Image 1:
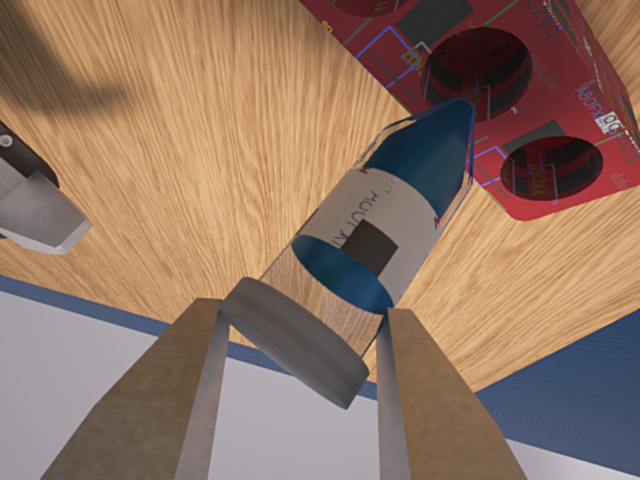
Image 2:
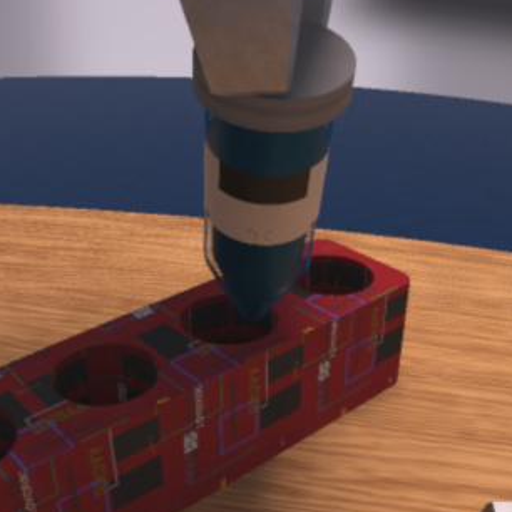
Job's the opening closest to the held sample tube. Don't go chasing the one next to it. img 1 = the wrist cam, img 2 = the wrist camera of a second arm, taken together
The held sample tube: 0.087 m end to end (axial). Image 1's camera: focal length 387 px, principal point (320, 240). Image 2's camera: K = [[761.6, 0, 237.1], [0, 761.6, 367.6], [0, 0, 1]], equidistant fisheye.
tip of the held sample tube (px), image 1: (463, 107)
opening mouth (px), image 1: (473, 80)
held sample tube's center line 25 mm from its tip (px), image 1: (422, 163)
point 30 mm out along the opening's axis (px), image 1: (468, 152)
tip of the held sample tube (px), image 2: (251, 311)
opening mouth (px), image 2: (229, 318)
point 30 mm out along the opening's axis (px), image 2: (227, 224)
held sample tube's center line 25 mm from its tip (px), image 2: (257, 253)
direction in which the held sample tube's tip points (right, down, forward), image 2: [-0.04, 0.56, 0.83]
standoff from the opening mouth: 3.2 mm
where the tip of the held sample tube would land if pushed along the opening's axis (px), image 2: (251, 320)
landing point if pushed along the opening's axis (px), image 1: (463, 100)
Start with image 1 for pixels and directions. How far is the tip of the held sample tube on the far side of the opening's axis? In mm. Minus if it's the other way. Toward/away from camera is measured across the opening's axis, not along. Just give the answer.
6.5
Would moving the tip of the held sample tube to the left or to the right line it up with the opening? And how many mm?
2.2 mm right
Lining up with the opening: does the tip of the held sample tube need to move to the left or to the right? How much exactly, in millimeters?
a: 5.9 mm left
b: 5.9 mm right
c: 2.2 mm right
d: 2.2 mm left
c
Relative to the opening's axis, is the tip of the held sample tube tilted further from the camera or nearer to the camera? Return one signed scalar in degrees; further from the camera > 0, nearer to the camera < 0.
-1
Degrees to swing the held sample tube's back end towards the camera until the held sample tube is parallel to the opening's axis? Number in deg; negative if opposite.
1
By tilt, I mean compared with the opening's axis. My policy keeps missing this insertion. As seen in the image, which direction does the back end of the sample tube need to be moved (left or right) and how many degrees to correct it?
Right, 22 degrees
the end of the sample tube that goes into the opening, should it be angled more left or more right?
left
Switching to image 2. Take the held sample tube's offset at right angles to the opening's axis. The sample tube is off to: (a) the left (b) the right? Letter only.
b
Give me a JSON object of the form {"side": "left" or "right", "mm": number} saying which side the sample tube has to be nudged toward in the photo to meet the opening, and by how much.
{"side": "left", "mm": 6.7}
